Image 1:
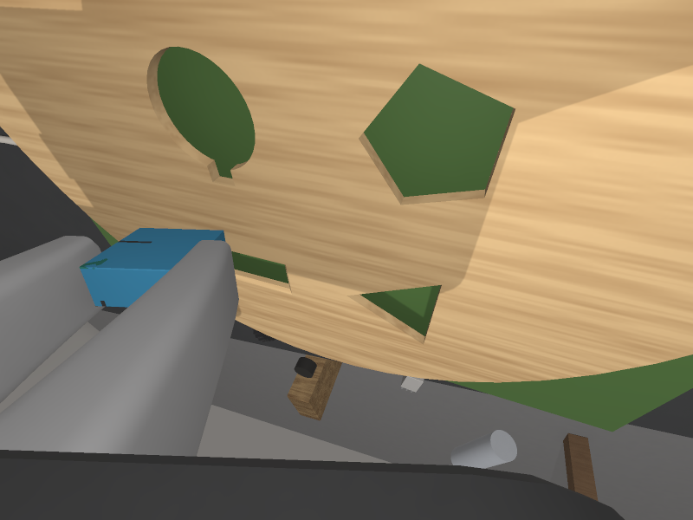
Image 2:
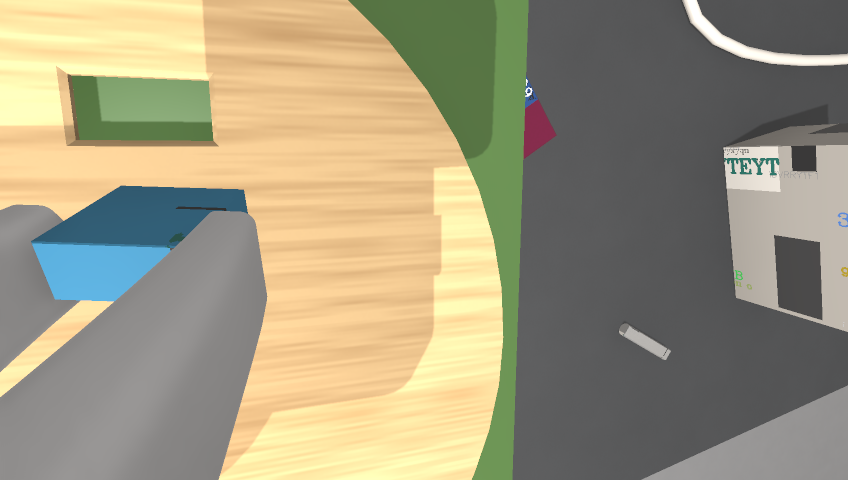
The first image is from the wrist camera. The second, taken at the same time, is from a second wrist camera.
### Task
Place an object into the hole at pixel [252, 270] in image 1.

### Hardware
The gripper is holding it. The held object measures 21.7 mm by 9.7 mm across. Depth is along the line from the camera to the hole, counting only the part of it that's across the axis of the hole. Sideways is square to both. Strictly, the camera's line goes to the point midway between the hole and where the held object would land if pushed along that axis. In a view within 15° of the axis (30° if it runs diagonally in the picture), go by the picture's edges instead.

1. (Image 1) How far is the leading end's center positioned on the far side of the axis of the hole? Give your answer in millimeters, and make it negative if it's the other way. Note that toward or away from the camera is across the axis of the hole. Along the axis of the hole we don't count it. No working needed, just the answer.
-9
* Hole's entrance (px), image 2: (142, 108)
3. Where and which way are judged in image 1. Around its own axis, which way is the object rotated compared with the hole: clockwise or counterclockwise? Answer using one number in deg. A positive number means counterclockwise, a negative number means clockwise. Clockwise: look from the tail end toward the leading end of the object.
1
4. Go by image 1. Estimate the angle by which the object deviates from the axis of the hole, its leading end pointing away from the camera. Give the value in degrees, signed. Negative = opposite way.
25
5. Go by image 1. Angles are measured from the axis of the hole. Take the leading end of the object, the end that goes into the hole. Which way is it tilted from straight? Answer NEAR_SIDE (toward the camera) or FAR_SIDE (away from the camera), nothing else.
FAR_SIDE
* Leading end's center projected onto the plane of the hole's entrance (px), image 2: (198, 205)
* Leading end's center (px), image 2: (188, 212)
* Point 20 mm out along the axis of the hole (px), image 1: (216, 320)
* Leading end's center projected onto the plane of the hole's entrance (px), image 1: (212, 219)
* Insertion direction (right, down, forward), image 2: [-0.29, -0.17, 0.94]
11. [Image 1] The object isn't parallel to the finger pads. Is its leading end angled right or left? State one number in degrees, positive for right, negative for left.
0
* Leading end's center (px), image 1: (186, 245)
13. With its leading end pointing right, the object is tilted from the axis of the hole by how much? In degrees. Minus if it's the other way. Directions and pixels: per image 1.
-2
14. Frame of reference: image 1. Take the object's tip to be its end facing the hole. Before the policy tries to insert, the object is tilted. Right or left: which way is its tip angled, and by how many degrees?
Left, 2 degrees
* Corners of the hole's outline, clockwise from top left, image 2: (64, 72), (207, 78), (212, 140), (73, 139)
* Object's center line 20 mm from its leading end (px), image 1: (142, 286)
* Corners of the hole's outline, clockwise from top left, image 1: (215, 249), (282, 266), (288, 291), (226, 274)
